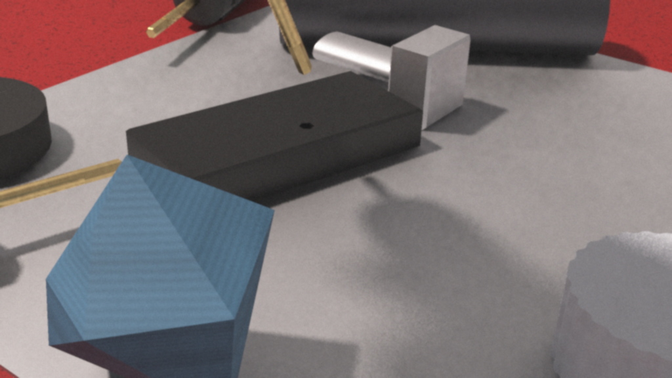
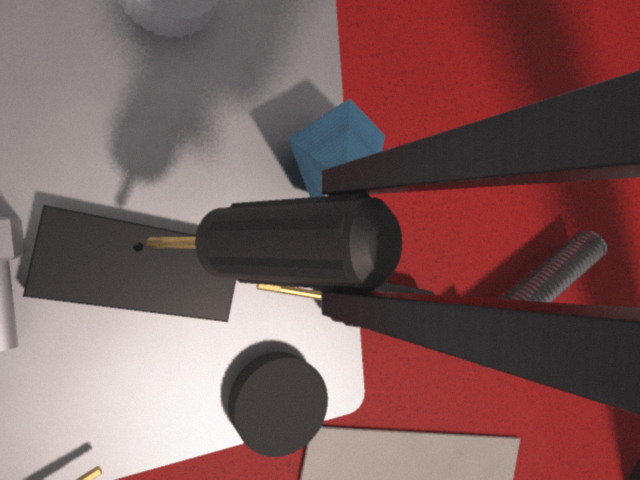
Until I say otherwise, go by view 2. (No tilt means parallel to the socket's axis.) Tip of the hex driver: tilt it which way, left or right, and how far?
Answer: 28° to the right
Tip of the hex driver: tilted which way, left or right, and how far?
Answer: 28° to the left
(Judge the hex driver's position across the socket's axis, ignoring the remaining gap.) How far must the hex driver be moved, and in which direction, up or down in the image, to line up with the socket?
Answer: 2.0 mm down
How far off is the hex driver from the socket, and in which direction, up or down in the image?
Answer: 2.0 mm up
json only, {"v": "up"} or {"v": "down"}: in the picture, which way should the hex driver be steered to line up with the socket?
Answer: {"v": "down"}
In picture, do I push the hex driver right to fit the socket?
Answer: No
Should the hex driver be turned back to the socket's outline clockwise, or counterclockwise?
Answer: clockwise
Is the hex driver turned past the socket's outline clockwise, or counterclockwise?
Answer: counterclockwise
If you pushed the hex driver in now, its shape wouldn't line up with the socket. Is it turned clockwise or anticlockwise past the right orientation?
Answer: It's turned anticlockwise past it.
